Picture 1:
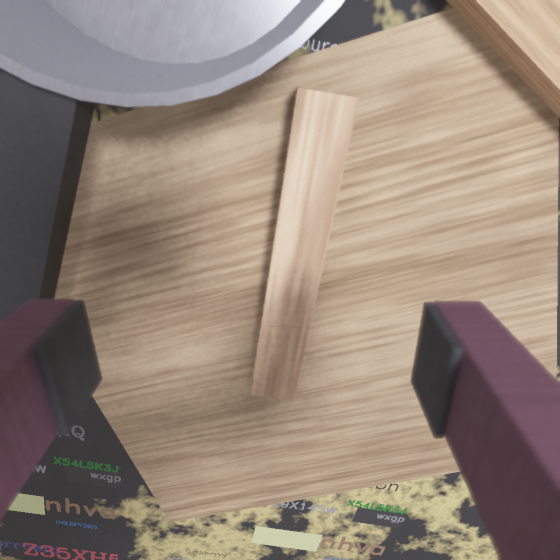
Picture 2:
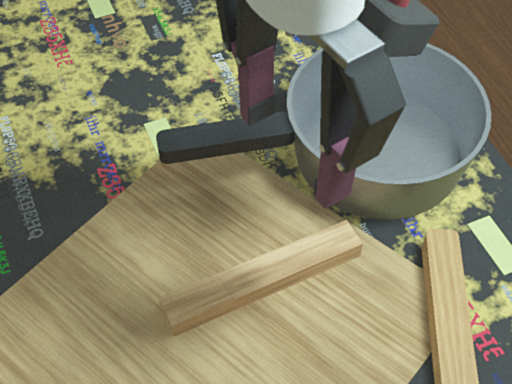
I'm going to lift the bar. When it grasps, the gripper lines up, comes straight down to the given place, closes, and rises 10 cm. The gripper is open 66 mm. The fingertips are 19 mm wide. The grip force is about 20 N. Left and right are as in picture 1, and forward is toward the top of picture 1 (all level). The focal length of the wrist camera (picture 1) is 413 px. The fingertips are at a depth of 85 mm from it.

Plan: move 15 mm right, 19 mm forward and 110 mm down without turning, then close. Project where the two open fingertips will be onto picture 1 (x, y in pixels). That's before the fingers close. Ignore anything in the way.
(228, 156) and (384, 156)

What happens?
It's held firmly, and lifts cleanly.
